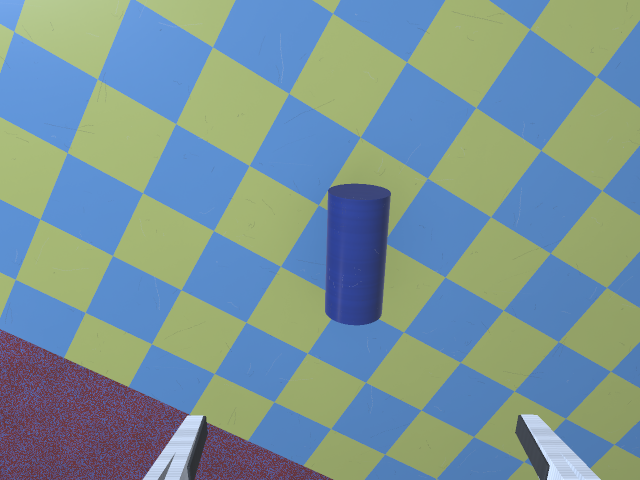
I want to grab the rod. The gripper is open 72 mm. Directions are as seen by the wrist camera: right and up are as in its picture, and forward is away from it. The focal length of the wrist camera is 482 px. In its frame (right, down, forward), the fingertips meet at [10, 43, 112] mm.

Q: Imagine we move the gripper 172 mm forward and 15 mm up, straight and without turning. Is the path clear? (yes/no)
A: yes
